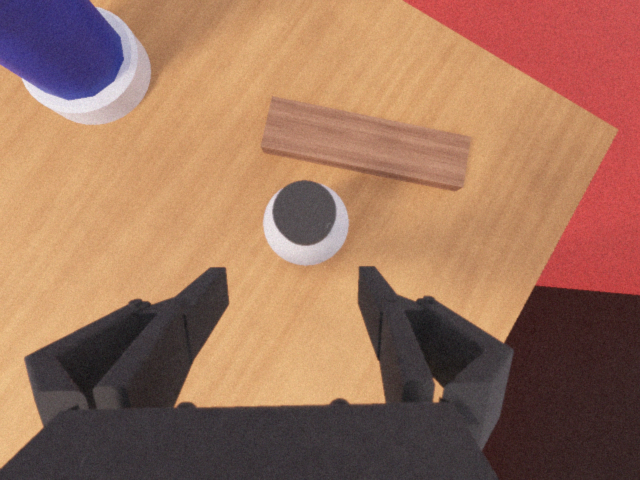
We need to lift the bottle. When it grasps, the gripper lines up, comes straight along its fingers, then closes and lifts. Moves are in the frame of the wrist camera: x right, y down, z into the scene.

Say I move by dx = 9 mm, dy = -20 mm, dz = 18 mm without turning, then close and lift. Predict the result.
It's held firmly, and lifts cleanly.

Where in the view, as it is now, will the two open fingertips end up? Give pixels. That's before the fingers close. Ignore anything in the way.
(251, 249) and (367, 248)

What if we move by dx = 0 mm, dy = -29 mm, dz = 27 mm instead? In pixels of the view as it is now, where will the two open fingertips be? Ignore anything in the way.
(241, 236) and (352, 235)

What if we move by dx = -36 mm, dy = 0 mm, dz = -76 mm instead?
(10, 332) and (271, 328)
